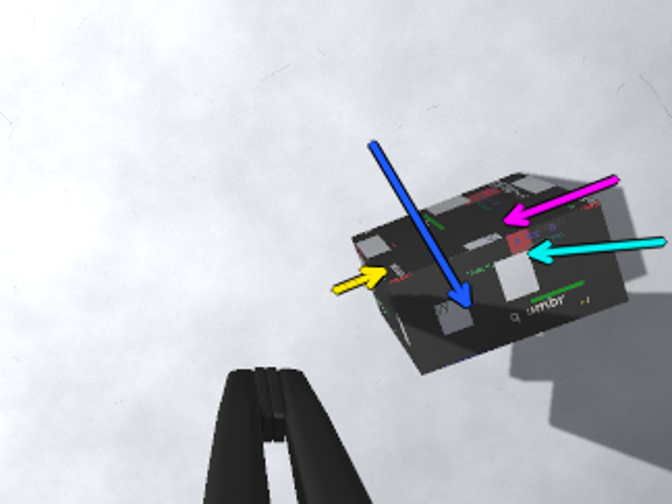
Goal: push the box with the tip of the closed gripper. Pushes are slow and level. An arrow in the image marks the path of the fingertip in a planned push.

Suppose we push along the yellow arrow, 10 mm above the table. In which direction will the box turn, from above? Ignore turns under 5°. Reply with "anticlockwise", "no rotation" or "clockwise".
no rotation
